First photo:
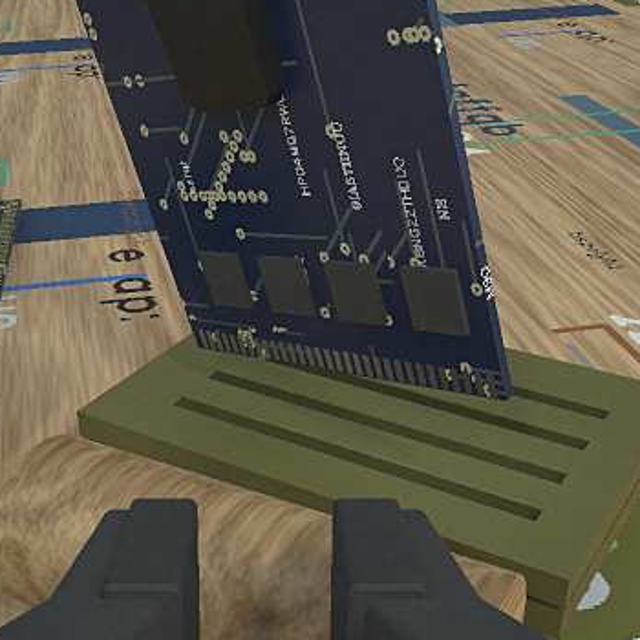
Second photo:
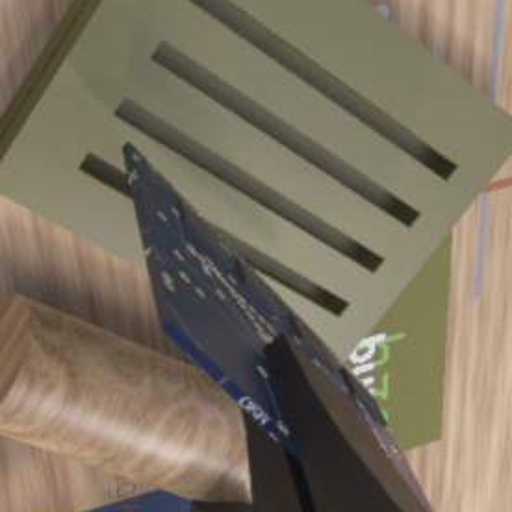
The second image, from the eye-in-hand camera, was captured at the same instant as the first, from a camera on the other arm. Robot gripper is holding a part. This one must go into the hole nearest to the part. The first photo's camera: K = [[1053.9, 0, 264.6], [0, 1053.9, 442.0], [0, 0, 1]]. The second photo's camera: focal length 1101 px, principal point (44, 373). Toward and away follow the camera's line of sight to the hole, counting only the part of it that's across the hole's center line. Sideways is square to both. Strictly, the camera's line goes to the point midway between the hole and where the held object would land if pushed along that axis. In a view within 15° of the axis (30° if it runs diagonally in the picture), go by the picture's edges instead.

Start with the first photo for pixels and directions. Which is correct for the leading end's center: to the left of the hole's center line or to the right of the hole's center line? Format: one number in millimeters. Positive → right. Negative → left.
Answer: -1.4

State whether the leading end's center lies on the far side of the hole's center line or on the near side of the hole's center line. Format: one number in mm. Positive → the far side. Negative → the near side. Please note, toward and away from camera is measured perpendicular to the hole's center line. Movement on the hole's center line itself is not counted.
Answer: +0.7

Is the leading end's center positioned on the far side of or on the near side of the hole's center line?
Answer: far side

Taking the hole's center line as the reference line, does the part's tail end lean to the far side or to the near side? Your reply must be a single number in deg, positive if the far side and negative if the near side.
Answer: +2

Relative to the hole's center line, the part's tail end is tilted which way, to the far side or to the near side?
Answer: far side

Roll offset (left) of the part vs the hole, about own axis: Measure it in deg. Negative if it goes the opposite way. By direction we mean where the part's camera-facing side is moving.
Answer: +12

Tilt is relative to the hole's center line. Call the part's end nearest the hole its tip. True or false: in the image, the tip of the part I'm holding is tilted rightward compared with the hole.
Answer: True

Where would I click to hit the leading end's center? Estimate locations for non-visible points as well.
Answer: (334, 369)

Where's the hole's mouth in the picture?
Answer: (341, 451)

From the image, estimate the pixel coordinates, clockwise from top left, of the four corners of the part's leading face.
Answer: (202, 349), (208, 344), (506, 395), (499, 401)

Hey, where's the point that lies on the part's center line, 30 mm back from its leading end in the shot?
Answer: (281, 184)

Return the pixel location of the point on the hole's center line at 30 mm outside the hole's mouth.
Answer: (345, 281)

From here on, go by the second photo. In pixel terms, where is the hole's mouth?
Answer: (224, 241)

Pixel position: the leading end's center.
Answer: (251, 273)

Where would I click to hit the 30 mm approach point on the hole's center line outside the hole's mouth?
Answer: (296, 317)

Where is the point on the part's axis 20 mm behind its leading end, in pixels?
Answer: (272, 322)

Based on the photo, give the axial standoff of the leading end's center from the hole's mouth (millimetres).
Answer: 14.9 mm

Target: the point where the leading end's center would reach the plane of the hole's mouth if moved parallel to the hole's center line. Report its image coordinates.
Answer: (217, 237)

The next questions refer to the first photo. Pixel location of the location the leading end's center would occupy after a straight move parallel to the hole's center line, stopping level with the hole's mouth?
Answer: (333, 449)
